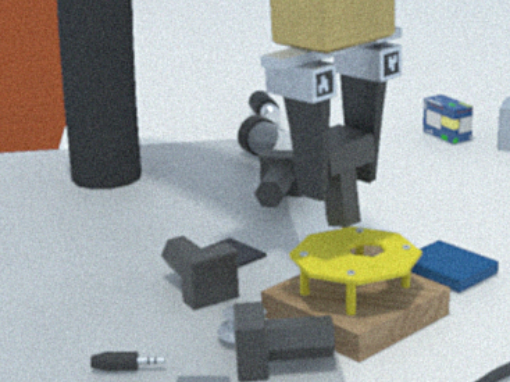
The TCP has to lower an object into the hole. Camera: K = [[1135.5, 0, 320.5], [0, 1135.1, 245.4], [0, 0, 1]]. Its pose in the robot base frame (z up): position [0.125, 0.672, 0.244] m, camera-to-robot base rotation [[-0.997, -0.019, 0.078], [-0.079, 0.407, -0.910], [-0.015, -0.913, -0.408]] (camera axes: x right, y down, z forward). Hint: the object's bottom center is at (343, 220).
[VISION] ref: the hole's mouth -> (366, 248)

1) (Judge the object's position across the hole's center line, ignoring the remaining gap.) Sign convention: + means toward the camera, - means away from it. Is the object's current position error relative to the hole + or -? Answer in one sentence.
The error is -.

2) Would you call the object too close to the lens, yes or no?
No

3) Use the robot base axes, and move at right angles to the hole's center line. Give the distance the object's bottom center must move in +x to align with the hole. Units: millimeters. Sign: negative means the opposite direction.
-13

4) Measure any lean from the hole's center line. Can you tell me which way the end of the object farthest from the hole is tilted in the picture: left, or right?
Left

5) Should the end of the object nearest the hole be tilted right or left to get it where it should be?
left

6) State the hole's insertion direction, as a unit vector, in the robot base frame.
[0.00, 0.00, -1.00]

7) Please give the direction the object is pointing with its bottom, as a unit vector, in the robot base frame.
[-0.09, -0.02, -1.00]

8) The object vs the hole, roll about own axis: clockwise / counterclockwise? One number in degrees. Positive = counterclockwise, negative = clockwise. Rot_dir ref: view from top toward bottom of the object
-9

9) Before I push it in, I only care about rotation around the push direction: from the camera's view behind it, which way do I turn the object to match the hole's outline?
Counterclockwise

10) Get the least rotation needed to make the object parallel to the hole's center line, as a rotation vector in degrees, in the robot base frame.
[1, -5, 0]
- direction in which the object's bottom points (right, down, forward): [0.11, 0.90, 0.42]
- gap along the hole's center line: 11 mm
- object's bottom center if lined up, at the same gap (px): (366, 229)
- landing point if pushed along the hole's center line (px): (343, 239)
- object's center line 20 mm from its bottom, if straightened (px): (343, 186)
